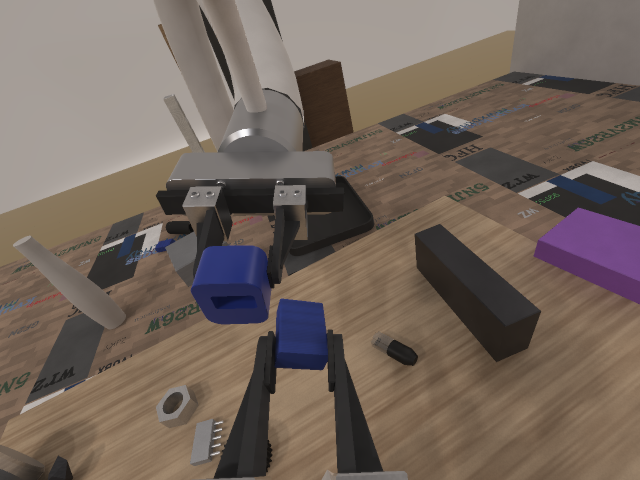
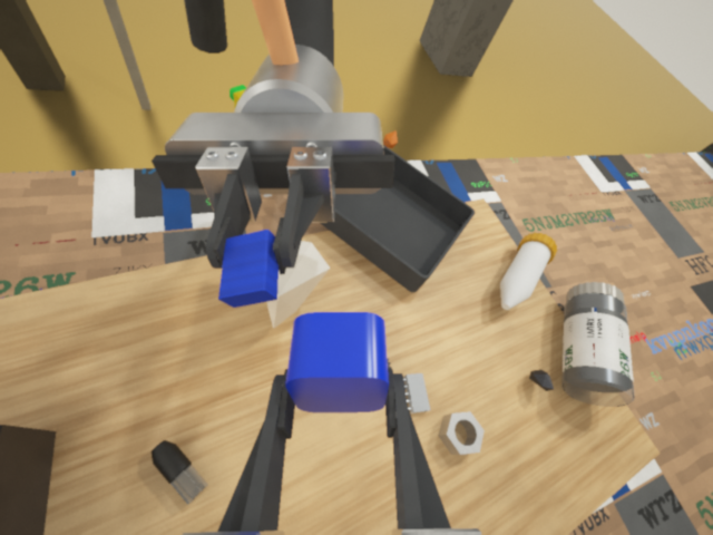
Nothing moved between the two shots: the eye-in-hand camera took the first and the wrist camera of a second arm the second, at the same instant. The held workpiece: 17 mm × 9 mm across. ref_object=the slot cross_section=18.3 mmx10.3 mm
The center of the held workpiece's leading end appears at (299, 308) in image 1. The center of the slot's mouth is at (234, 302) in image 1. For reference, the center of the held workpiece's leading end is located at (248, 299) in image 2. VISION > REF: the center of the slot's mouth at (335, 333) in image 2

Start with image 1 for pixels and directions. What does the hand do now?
Tilt the held workpiece's tail end 11.5° further from the camera, pivoting on its leading end. Twist it 16.0° anticlockwise, as seen from its tail end. Move the held workpiece 26 mm to the left and 14 mm further from the camera. Then push it straight in.
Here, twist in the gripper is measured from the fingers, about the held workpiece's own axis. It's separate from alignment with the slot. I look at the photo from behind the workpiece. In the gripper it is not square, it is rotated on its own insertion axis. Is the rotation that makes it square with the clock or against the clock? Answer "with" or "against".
against
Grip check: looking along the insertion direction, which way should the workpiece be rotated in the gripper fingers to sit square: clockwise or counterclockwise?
Counterclockwise
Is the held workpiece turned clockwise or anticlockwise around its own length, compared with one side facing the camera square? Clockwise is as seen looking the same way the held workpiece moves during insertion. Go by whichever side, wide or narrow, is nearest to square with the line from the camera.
clockwise
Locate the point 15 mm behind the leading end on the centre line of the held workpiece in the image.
(301, 341)
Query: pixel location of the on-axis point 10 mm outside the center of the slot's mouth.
(230, 323)
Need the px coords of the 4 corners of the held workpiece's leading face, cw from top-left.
(280, 298), (323, 303), (317, 318), (276, 313)
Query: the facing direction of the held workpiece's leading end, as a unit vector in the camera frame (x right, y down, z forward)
[-0.10, -0.60, 0.79]
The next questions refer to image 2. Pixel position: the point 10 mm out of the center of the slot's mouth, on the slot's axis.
(336, 308)
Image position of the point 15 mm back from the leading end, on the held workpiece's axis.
(251, 259)
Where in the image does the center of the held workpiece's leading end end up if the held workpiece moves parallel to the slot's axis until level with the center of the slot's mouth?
(242, 322)
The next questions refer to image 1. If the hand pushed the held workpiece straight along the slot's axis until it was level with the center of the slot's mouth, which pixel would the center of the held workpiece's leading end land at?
(300, 290)
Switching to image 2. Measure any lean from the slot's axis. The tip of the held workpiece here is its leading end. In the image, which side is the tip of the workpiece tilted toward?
Right
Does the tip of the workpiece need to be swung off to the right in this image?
No.
